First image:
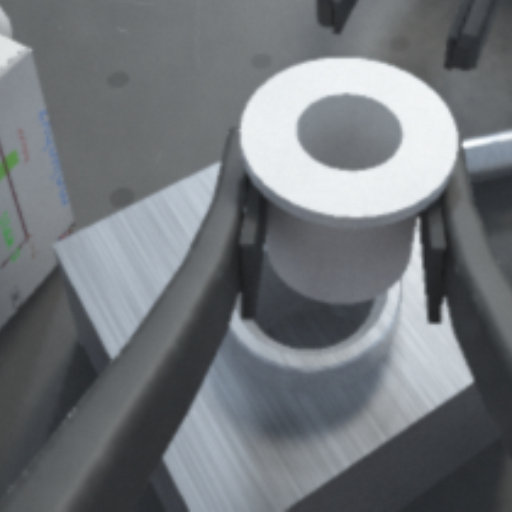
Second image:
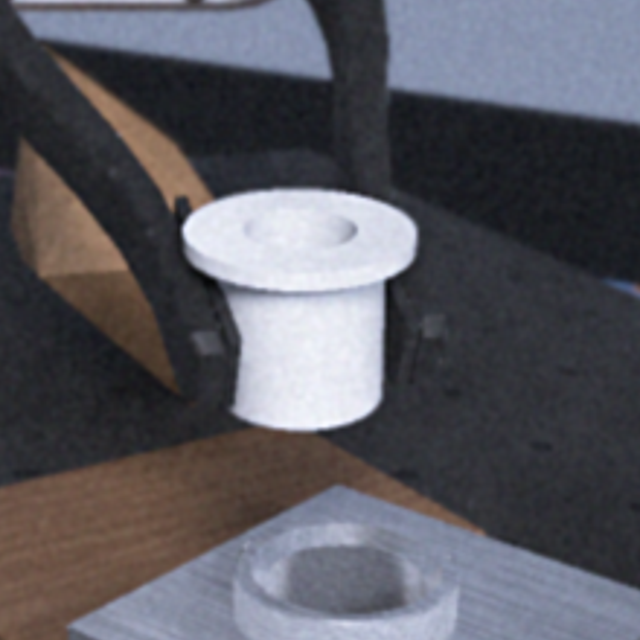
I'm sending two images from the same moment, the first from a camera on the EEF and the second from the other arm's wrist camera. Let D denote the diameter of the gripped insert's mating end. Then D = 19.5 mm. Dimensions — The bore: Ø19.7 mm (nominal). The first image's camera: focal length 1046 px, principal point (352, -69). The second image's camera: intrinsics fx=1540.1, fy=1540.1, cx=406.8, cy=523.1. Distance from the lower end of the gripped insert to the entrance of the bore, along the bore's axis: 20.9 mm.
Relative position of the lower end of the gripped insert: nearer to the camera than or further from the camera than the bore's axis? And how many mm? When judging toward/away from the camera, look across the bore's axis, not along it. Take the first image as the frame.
7.1 mm nearer
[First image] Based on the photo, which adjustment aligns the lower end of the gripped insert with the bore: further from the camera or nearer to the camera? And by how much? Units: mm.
7.1 mm further
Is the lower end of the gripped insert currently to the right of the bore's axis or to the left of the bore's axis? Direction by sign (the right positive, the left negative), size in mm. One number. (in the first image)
4.1
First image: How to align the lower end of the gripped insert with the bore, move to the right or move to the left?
Left
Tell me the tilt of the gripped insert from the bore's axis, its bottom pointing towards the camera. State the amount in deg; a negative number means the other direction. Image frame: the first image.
4
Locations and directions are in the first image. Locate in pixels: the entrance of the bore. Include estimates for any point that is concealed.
(310, 281)
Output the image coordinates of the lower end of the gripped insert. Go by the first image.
(339, 240)
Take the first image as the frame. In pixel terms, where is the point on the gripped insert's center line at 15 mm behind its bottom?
(346, 161)
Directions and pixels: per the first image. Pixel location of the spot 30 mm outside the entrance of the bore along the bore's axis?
(308, 153)
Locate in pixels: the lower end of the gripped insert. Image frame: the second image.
(300, 391)
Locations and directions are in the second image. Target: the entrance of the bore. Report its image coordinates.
(347, 566)
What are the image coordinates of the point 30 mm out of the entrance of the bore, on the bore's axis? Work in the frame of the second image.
(356, 335)
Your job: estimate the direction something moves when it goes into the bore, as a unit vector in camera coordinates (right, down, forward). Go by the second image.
[-0.05, 0.90, 0.44]
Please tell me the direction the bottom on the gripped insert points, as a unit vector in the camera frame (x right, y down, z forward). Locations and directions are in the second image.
[-0.03, 0.85, 0.52]
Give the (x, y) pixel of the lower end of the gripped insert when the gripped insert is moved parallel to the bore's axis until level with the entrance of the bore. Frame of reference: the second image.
(297, 545)
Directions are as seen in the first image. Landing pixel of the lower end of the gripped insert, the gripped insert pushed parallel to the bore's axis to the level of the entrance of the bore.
(338, 325)
